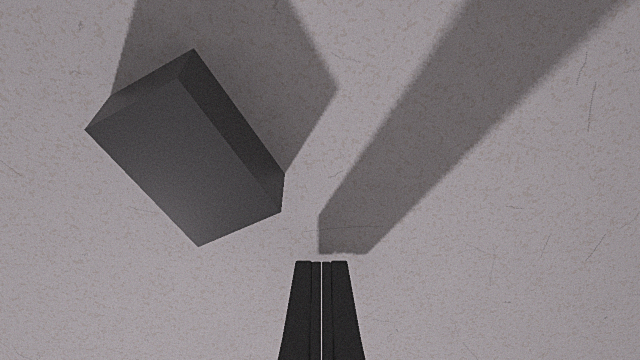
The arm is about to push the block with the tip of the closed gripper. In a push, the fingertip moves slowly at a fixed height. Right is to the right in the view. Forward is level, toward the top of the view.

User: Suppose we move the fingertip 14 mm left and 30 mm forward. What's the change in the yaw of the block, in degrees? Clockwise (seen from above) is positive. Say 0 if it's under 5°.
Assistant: -10

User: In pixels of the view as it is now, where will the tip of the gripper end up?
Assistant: (261, 188)

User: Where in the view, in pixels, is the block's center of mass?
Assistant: (196, 154)

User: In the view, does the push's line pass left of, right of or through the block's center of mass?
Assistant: Right of it
